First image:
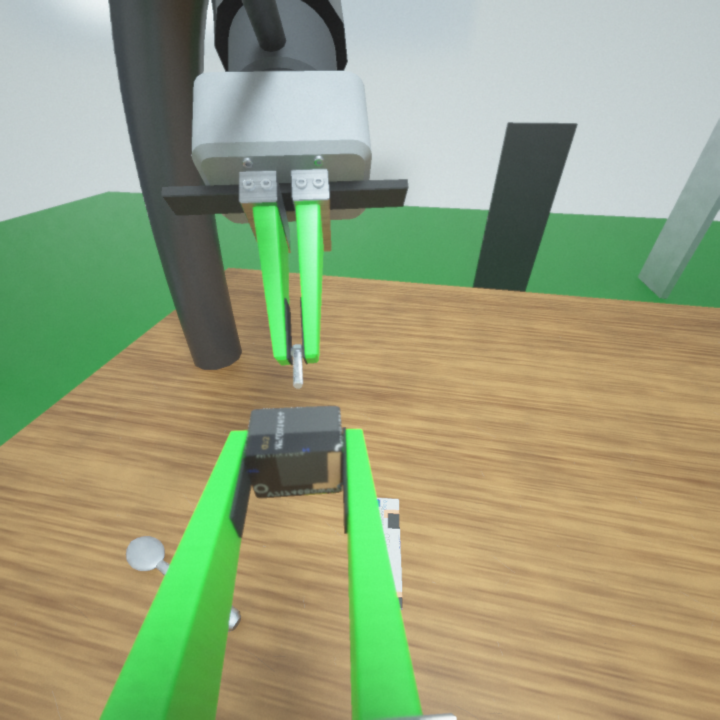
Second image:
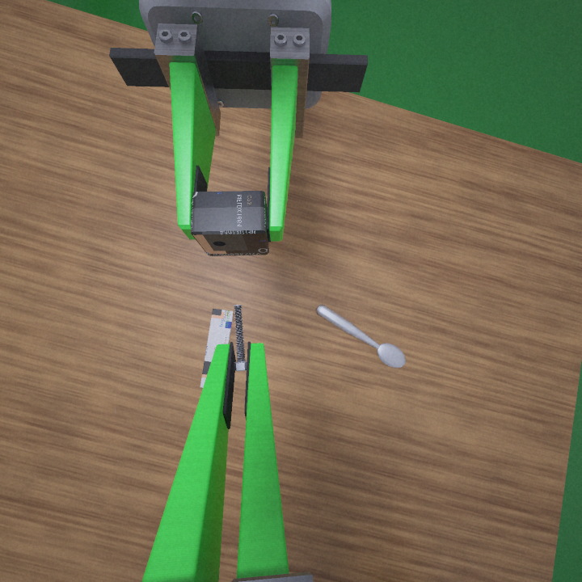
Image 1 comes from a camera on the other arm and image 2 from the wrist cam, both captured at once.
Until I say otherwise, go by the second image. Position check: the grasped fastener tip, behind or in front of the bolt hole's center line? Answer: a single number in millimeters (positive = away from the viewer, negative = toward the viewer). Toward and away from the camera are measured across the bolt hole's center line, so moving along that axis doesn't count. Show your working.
The second image: tip at (237, 305), bolt hole at (219, 243)
The first image: tip at (298, 385), bolt hole at (313, 423)
Let g be the gap along the axis, d the offset away from the second image's camera, and s the offset to the right in the second image
s ≈ 8.3 mm
In the second image it looks 26.5 mm out along the axis: 0.93 g + 0.37 d - 0.01 s = 26.5
In the first image it looks 16.6 mm out along the axis: 0.8 g - 0.59 d - 0.14 s = 16.6
Solving: g = 26.3 mm, d = 5.6 mm
Final answer: 5.6
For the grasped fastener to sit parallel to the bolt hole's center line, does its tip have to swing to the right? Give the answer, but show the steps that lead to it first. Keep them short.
Tip at (237, 305)
20 mm back along its center line: (240, 350)
If it were straight, that would be at (237, 350)
The difference has a component of 3.3 px to the right
At about 2.33 px/mm, that's 3.3 / 2.33 = 1.4 mm
Its rear end leans asin(1.4 / 20) = 4° that way, so its tip points to the left
Final answer: Yes
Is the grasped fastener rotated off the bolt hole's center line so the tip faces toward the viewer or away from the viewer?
Toward
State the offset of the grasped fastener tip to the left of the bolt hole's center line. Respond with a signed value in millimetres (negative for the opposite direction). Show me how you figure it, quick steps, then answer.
Tip at (237, 305), bolt hole at (219, 243)
Gap along the axis ≈ 26.4 mm
Pushed straight in, it lands at (238, 249)
Its miss has a component of 18.8 px to the right
Scale that way ≈ 2.26 px/mm
Offset = 18.8 / 2.26 = 8.3 mm
Final answer: -8.3
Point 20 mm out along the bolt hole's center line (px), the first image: (313, 384)
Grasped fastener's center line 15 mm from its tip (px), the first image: (297, 365)
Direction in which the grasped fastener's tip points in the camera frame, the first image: [0.15, 0.58, -0.80]
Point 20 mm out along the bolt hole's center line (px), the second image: (218, 287)
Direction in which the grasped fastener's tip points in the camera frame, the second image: [-0.08, -0.99, 0.09]
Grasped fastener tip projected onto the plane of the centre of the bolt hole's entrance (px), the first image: (296, 436)
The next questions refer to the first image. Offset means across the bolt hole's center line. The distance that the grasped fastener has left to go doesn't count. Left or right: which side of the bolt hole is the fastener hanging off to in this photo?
left
